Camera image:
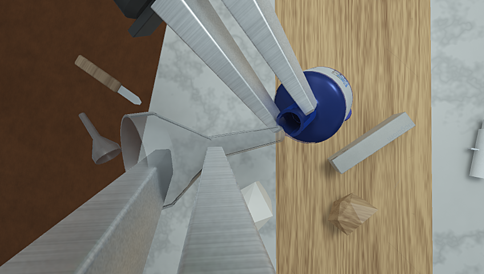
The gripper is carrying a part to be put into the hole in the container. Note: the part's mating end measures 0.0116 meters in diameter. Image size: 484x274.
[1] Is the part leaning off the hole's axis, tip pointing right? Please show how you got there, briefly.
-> Tip at (279, 133)
50 mm back along its center line: (197, 151)
If it were straight, that would be at (238, 167)
The difference has a component of 49.8 px left
At about 2.04 px/mm, that's 49.8 / 2.04 = 24.4 mm
Its tail end leans asin(24.4 / 50) = 29° that way, so its tip points right
So: yes
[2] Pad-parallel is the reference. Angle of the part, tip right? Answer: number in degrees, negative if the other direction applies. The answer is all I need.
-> 58
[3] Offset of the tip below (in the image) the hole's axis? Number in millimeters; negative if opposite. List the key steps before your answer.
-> Tip at (279, 133), hole at (289, 123)
Gap along the axis ≈ 6.4 mm
Pushed straight in, it lands at (282, 130)
Its miss has a component of 8.3 px down in the image
Scale that way ≈ 1.7 px/mm
Offset = 8.3 / 1.7 = 4.9 mm
So: 4.9
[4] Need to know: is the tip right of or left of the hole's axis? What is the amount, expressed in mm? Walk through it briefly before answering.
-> Tip at (279, 133), hole at (289, 123)
Gap along the axis ≈ 6.4 mm
Pushed straight in, it lands at (282, 130)
Its miss has a component of 6.4 px left
Scale that way ≈ 1.72 px/mm
Offset = 6.4 / 1.72 = 3.7 mm
So: 3.7 mm left
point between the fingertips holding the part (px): (190, 160)
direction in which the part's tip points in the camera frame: [0.82, -0.17, 0.55]
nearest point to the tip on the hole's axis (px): (286, 126)
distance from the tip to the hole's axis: 6.1 mm
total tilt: 29 deg
